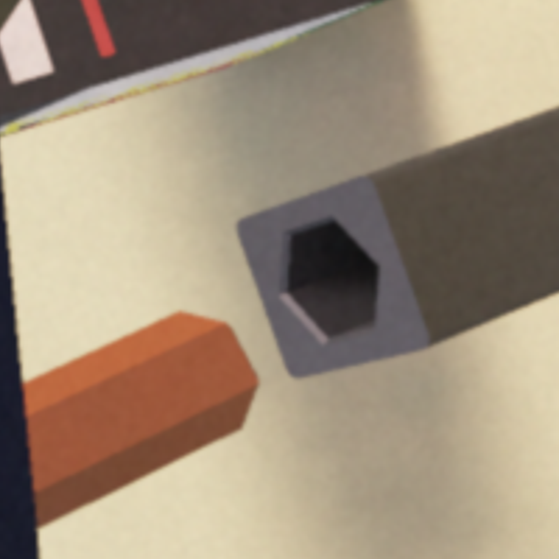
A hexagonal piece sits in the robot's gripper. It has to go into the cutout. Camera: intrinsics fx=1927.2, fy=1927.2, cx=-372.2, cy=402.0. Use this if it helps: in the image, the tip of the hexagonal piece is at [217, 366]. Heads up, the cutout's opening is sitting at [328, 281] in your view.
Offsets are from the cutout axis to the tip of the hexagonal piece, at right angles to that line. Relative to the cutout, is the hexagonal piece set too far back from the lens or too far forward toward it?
Too far forward toward the lens, 3.8 mm.

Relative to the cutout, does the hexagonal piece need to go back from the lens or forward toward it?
Back from the lens, 3.8 mm.

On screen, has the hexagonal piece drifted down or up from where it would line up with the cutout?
Down

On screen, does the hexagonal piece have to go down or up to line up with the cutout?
Up

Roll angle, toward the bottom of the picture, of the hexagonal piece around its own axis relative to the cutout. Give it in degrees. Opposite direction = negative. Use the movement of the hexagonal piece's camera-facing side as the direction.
21

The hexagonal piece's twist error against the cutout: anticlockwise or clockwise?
The twist error is clockwise.

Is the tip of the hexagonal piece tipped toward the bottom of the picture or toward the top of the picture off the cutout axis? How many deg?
3° up

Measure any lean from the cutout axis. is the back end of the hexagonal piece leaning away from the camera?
yes

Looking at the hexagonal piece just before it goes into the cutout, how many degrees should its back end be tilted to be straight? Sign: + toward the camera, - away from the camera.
+4°
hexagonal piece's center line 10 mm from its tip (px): [69, 436]
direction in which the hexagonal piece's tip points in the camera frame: [0.86, -0.37, 0.35]
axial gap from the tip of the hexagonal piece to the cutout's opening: 13.0 mm
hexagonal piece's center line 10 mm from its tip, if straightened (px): [72, 423]
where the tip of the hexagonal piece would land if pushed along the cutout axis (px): [389, 297]
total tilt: 5°
